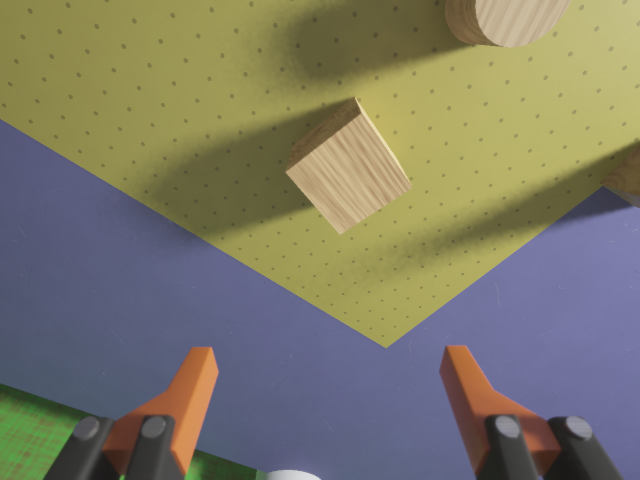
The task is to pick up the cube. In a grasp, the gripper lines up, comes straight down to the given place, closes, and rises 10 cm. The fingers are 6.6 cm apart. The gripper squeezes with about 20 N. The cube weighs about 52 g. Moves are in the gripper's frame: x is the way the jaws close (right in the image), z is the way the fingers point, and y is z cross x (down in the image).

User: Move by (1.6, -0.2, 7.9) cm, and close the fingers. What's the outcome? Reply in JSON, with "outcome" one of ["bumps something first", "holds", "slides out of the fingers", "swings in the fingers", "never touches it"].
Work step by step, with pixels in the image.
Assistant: Open fingertips: (291, 222) and (427, 220)
Their height above the table: 5.5 cm
Way in: clear.
Between the pads: nothing. They close 1.1 cm short of it.
Answer: {"outcome": "never touches it"}

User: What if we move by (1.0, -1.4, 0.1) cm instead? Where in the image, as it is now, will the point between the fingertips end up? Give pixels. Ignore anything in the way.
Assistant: (365, 322)

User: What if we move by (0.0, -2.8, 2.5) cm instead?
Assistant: (326, 231)

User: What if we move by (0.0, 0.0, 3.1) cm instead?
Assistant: (327, 289)
